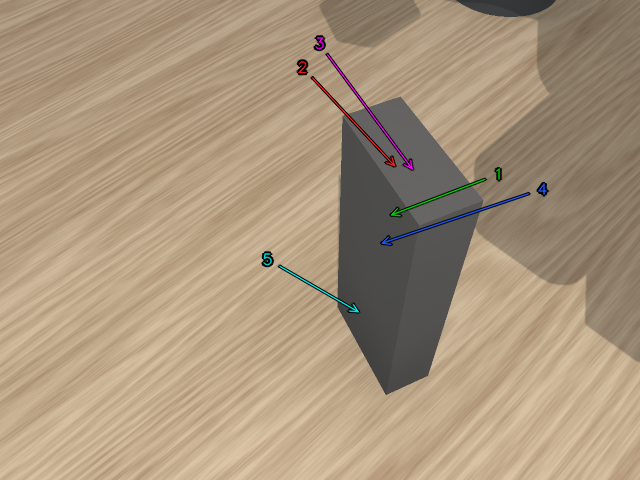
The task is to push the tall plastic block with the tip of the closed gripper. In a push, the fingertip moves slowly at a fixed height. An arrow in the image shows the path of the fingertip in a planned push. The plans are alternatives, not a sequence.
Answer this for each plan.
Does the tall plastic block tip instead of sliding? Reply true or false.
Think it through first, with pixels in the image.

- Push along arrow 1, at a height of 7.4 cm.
Center of mass: (392, 266)
Path: (485, 179) to (391, 214)
The push is 7.4 cm up, and the edge of the base is 0.8 cm past the center of mass.
Tipping takes table friction over about 0.1, and most tables have more.
Answer: true

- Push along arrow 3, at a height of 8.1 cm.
Center of mass: (392, 266)
Path: (327, 54) to (412, 168)
The push is 8.1 cm up, and the edge of the base is 1.9 cm past the center of mass.
Tipping takes table friction over about 0.2, and most tables have more.
Answer: true
